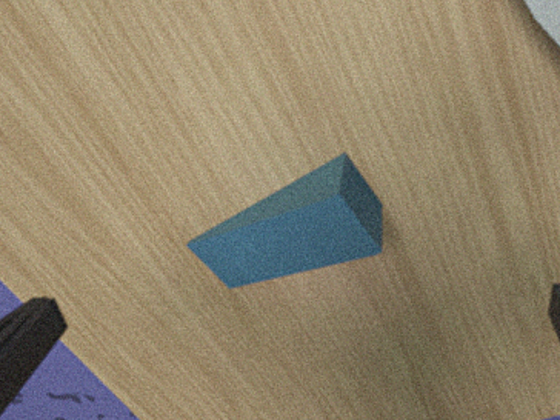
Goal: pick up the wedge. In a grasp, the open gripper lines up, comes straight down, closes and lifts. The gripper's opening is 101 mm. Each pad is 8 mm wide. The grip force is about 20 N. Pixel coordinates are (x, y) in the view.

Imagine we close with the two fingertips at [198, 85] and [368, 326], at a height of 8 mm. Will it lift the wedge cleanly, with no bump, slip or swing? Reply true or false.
true
